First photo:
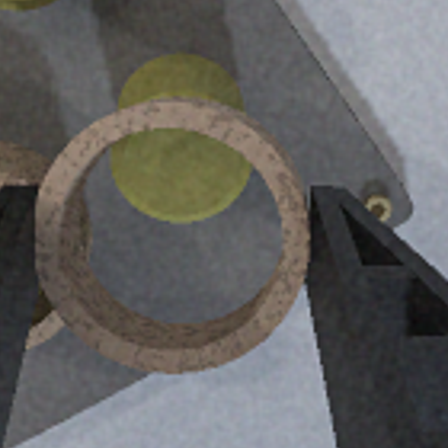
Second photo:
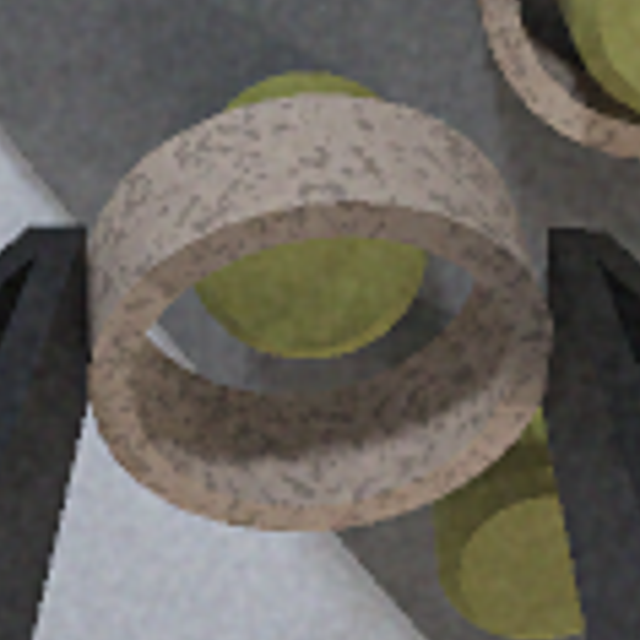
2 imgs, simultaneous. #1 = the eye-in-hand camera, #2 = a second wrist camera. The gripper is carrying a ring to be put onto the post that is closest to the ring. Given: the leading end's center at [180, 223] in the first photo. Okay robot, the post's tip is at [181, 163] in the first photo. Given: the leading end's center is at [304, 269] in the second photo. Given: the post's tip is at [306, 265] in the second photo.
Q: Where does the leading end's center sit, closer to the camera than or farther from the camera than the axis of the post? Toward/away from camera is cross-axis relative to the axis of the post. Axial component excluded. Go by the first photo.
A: farther
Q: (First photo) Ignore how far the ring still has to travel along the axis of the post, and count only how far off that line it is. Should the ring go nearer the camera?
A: Yes
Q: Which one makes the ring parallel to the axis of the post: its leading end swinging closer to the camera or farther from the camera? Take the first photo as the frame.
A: closer
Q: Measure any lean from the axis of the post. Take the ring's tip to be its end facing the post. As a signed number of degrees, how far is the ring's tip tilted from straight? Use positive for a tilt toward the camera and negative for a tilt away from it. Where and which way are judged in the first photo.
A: -16°
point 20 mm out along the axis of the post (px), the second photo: [302, 383]
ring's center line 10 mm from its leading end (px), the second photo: [320, 358]
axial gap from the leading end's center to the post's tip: 10 mm
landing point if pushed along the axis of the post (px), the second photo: [306, 216]
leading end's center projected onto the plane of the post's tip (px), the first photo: [180, 192]
